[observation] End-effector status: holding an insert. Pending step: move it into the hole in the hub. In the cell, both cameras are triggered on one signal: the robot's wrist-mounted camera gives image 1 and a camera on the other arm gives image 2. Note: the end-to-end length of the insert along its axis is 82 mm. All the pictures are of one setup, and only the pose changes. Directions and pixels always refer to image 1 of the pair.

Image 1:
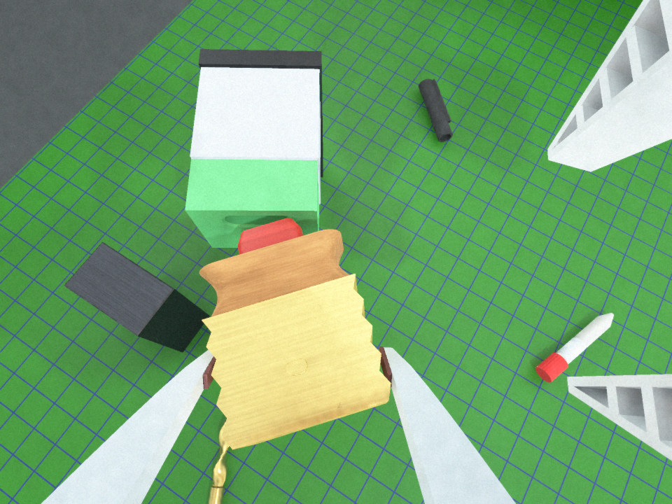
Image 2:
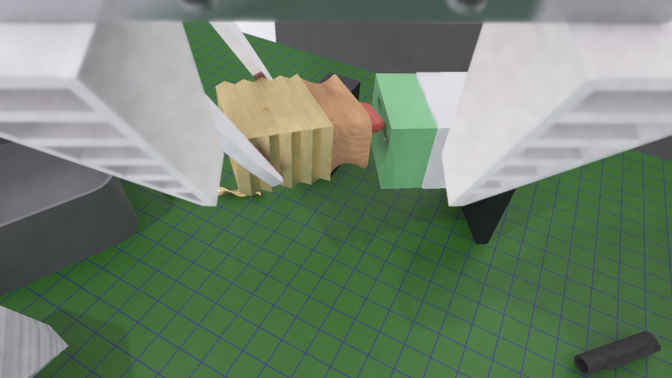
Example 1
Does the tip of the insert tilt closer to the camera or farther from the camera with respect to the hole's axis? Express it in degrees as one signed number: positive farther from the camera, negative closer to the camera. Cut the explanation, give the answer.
6
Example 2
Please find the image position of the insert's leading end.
x=267, y=227
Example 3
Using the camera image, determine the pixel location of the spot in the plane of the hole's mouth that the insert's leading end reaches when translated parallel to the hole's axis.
x=267, y=217
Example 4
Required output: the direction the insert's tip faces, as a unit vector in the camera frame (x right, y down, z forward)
[-0.28, -0.89, 0.36]
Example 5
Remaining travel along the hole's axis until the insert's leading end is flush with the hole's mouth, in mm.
4.3 mm

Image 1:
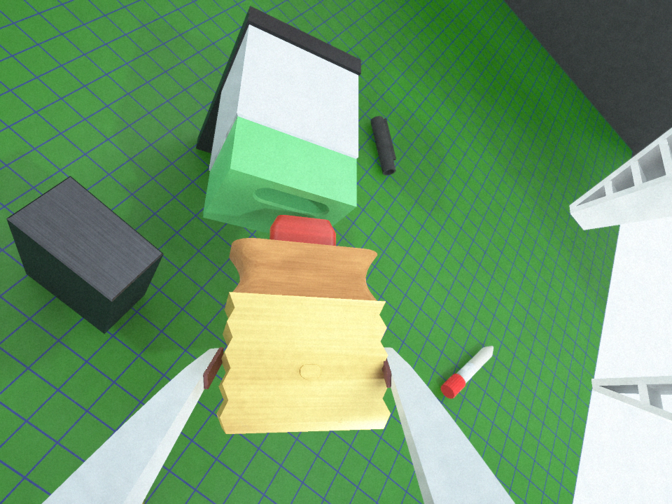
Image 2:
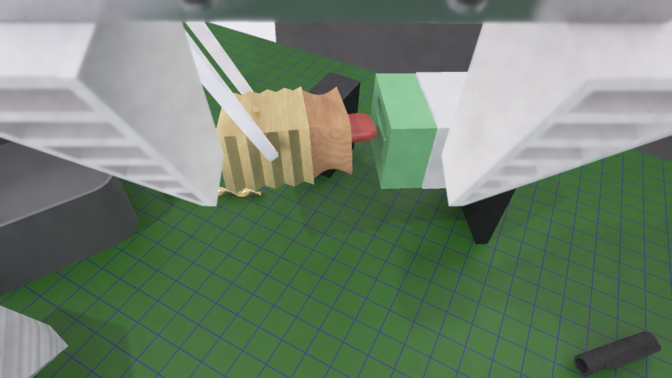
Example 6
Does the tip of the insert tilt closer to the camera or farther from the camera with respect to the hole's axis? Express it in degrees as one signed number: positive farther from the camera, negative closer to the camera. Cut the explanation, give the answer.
-4
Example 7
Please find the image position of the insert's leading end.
x=303, y=219
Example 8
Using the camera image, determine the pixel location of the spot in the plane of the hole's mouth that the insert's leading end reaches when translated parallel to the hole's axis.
x=304, y=207
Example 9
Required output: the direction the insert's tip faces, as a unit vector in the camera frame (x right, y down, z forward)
[-0.01, -0.95, 0.31]
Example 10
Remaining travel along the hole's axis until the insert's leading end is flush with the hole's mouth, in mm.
6.0 mm

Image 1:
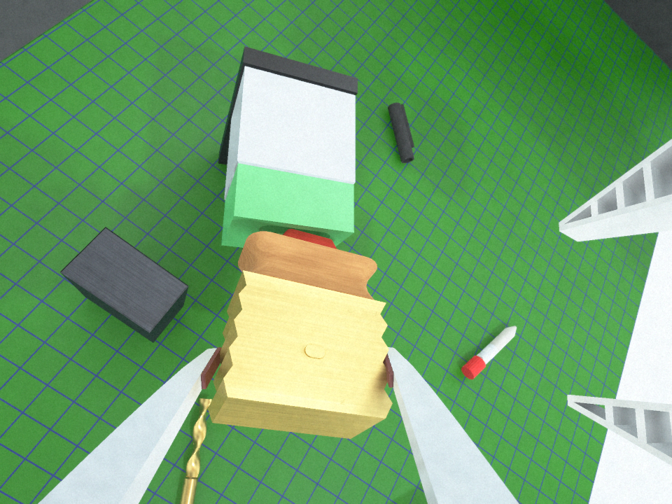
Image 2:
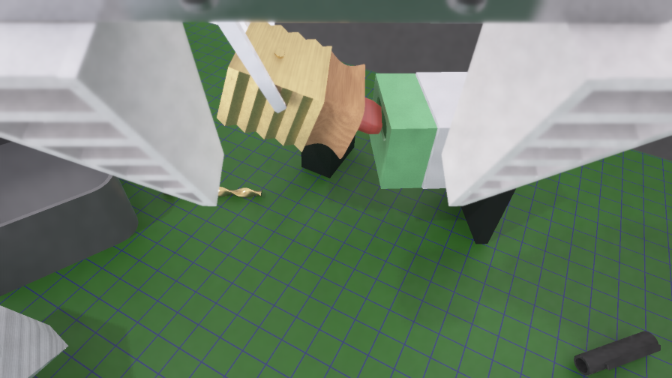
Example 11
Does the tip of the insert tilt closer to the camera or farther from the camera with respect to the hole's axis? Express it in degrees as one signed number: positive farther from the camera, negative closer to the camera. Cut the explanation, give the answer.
21
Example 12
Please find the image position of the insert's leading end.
x=309, y=237
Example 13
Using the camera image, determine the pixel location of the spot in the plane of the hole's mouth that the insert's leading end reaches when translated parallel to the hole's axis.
x=309, y=232
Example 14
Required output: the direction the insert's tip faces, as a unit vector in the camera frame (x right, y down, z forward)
[0.01, -0.80, 0.60]
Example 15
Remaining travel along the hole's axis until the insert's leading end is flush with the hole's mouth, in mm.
2.3 mm

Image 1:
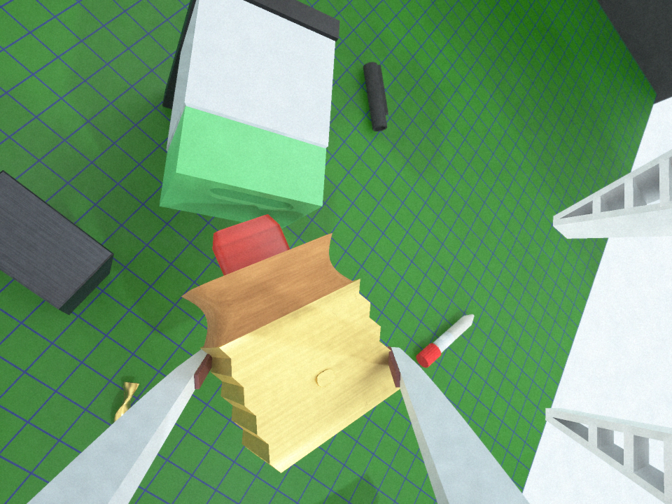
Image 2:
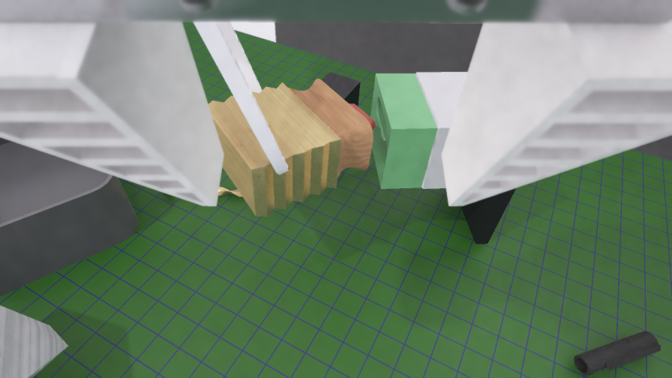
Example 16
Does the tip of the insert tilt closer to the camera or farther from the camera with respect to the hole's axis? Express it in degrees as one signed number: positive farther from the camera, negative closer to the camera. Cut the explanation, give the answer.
-6
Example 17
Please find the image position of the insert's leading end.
x=241, y=223
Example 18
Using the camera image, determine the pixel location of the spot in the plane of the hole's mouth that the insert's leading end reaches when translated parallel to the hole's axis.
x=244, y=199
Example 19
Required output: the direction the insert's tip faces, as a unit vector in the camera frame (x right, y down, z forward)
[-0.39, -0.92, -0.02]
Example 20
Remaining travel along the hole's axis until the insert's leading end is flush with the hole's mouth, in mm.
9.9 mm
